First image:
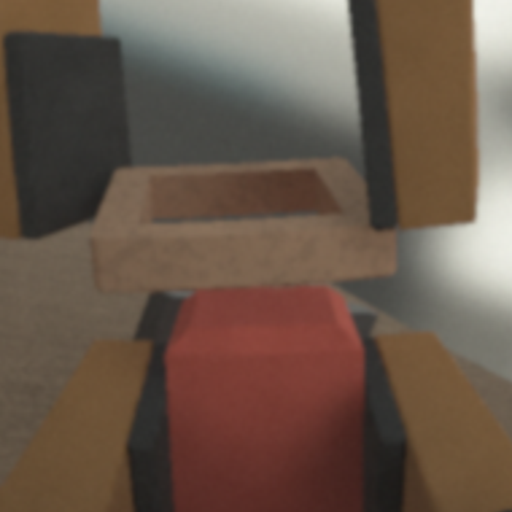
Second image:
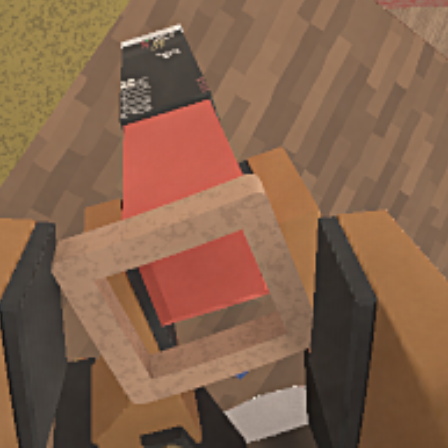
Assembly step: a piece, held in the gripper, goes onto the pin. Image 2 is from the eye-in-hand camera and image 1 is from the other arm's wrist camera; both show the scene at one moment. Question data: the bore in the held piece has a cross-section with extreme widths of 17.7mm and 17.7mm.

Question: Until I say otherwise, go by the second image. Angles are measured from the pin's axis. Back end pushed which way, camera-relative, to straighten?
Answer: Toward the camera.
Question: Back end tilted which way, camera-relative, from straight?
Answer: Away from the camera.
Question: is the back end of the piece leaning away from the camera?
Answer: yes
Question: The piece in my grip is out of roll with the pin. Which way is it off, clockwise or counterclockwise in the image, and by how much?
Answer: Counterclockwise, by 4°.
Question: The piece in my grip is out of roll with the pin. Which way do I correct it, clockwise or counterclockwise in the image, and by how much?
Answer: Clockwise, by 4°.
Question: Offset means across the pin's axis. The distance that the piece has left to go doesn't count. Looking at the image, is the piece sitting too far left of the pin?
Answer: Yes
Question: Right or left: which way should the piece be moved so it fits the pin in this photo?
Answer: right
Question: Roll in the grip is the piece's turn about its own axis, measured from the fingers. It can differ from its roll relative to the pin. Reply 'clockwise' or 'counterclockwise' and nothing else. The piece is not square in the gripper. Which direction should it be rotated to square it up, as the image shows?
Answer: clockwise
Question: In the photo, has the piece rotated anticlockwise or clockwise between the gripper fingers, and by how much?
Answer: It has rotated 20° anticlockwise between the fingers.
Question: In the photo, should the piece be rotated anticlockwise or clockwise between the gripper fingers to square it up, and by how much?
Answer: It should be rotated 20° clockwise between the fingers.
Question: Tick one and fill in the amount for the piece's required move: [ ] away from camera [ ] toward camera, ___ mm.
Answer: Away from camera, 1.1 mm
